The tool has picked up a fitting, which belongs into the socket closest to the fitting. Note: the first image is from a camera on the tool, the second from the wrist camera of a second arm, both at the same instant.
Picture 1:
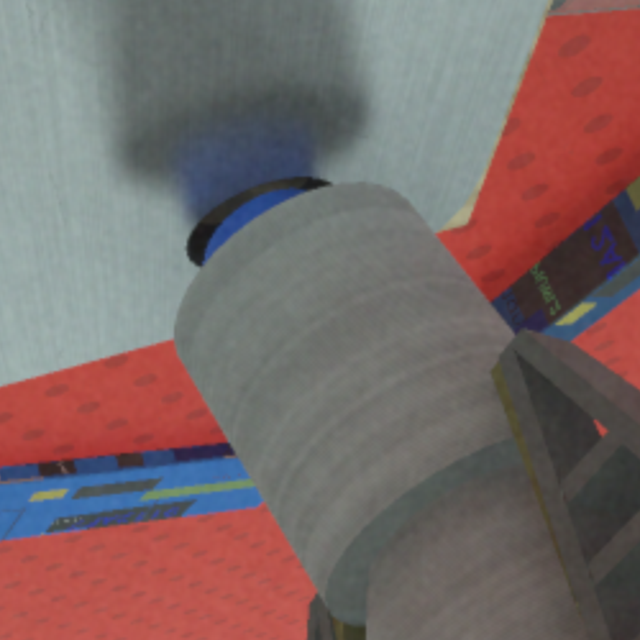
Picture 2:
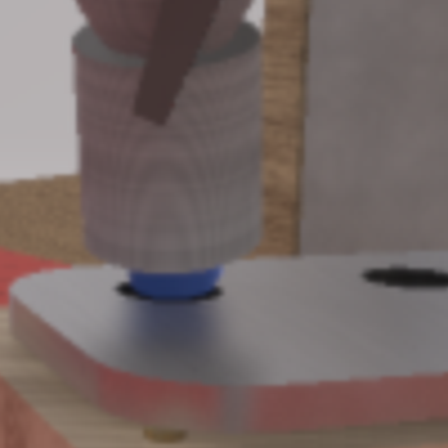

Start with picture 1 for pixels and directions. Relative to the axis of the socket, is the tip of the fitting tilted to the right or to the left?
left
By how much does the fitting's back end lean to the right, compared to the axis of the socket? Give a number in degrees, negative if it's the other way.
11
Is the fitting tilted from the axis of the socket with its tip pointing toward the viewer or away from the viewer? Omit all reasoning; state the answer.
away
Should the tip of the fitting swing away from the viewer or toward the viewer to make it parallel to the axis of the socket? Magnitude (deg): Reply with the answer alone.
toward, 10°
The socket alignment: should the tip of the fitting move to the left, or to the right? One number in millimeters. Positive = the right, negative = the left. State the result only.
0
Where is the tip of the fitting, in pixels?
[264, 241]
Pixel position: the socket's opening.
[263, 226]
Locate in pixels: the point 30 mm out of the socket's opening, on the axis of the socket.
[368, 502]
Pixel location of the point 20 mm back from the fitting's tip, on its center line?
[365, 388]
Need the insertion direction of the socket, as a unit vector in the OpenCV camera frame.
[-0.26, -0.89, 0.37]
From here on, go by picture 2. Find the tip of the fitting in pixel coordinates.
[174, 278]
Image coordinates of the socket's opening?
[169, 290]
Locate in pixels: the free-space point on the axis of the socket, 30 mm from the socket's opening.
[175, 83]
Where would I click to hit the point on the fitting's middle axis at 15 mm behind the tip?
[171, 183]
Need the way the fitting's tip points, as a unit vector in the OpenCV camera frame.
[0.02, 0.90, 0.44]
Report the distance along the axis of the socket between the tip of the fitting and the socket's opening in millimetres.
2 mm
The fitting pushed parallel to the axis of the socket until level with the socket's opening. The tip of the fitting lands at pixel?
[173, 290]
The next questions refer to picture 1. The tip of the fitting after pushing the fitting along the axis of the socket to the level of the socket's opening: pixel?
[258, 226]
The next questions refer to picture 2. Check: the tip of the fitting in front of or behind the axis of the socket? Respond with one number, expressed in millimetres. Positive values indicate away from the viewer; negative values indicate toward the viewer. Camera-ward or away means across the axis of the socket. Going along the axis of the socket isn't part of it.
0
